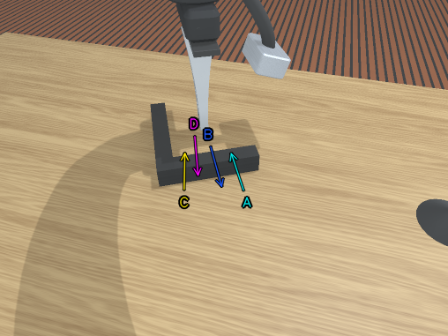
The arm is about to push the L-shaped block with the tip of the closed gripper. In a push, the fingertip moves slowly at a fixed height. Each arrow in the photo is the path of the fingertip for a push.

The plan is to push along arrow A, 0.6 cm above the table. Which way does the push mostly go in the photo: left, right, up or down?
up

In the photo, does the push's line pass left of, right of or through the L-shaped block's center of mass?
Right of it

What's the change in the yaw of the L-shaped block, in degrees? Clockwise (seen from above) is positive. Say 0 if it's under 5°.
-21
